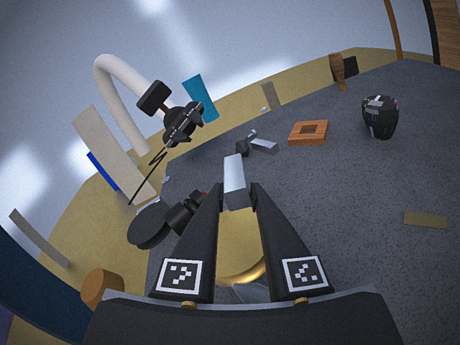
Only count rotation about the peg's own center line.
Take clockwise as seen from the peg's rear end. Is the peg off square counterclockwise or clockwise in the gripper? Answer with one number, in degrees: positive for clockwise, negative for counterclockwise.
-17
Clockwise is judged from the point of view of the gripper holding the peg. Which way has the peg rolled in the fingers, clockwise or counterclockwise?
Counterclockwise
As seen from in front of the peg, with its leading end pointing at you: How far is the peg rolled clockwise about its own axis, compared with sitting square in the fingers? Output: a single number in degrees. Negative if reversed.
+17
